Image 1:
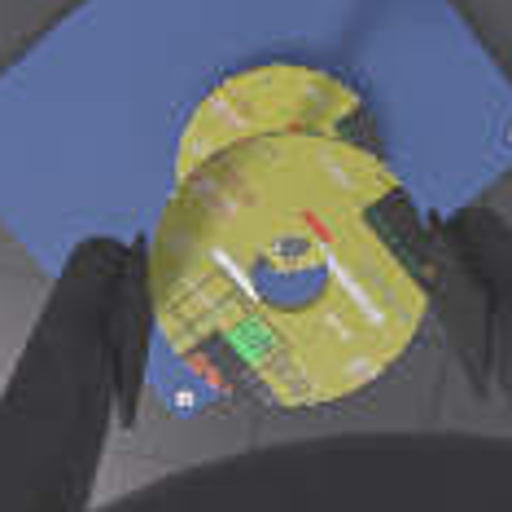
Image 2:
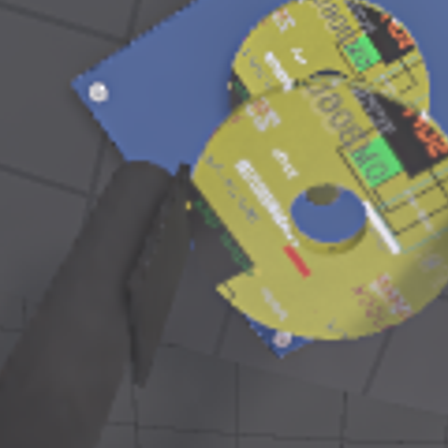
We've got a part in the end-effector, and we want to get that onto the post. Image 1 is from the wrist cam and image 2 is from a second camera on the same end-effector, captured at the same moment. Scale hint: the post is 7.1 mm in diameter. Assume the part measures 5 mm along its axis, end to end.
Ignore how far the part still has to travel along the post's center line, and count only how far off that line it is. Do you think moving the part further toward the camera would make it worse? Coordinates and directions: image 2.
Yes
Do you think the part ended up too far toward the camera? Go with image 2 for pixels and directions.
Yes
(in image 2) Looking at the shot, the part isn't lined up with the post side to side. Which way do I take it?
Left
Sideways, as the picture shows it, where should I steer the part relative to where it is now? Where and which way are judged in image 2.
Further left
